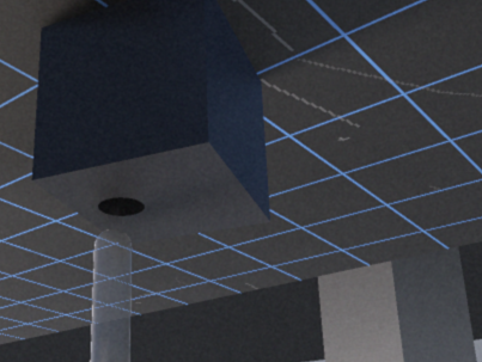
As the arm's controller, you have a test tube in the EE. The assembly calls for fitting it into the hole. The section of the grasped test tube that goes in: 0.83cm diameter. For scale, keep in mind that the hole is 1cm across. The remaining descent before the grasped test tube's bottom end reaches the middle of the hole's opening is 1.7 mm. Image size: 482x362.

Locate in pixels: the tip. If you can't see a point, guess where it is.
(113, 229)
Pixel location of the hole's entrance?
(121, 207)
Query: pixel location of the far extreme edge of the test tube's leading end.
(113, 232)
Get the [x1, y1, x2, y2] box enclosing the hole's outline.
[97, 197, 144, 216]
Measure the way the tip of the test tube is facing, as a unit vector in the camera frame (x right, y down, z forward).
[0.03, -0.96, 0.26]
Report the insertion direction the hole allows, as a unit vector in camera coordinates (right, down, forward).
[0.02, -0.94, 0.35]
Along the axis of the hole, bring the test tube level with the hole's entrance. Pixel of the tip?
(113, 222)
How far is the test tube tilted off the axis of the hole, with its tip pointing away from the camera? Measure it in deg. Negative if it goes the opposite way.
-5.1
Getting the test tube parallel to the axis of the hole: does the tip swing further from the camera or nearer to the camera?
further
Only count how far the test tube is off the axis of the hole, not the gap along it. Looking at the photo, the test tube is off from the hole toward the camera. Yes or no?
No
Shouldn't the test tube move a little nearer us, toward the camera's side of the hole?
Yes
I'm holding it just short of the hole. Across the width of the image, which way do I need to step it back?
To the right.
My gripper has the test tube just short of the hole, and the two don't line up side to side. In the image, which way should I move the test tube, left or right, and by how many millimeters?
Right, 2 mm
